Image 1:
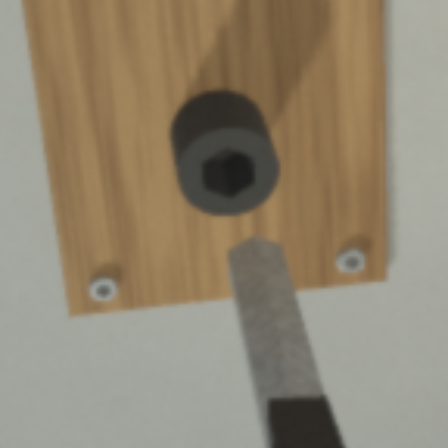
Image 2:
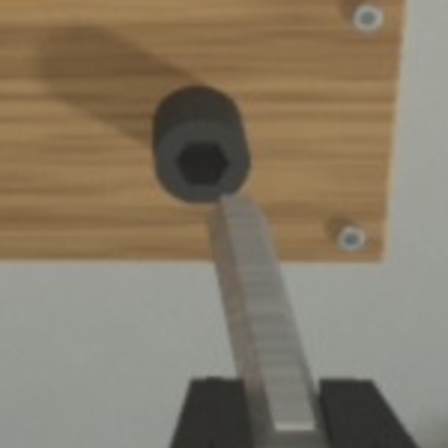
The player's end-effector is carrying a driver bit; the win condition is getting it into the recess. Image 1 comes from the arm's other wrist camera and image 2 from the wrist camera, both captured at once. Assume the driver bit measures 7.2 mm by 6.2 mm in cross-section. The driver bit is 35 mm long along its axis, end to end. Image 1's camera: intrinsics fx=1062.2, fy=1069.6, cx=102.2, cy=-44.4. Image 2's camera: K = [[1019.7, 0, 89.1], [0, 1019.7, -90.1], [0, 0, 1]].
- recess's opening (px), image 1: (228, 173)
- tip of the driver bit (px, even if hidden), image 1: (254, 258)
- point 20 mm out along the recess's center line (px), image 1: (255, 278)
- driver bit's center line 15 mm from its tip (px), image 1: (279, 357)
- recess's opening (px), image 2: (202, 163)
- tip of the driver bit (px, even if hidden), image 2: (234, 216)
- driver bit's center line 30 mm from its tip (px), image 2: (283, 411)
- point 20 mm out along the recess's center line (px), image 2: (214, 259)
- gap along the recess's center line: 13 mm
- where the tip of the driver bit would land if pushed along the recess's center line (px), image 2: (224, 157)
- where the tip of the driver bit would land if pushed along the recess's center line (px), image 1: (237, 192)

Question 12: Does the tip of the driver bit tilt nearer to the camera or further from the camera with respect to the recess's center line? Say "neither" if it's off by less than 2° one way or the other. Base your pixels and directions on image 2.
neither

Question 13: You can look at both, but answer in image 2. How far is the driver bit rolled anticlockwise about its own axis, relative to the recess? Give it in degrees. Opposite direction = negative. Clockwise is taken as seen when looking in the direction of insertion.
0

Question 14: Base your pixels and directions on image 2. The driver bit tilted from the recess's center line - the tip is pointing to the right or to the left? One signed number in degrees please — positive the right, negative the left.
-3

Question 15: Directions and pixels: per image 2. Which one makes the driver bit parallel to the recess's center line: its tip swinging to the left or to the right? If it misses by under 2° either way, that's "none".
right

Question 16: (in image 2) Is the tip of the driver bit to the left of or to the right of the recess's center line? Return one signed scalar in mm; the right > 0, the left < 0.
+3

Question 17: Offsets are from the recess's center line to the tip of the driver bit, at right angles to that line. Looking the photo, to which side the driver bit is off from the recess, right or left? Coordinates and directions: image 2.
Right

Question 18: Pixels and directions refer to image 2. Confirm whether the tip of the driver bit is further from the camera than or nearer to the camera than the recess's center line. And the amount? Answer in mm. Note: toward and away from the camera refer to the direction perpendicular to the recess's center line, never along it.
0 mm

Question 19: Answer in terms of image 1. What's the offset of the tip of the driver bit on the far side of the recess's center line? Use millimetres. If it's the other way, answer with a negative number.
+3

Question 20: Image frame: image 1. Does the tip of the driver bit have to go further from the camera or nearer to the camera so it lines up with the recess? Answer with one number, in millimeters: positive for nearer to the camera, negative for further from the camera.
+3
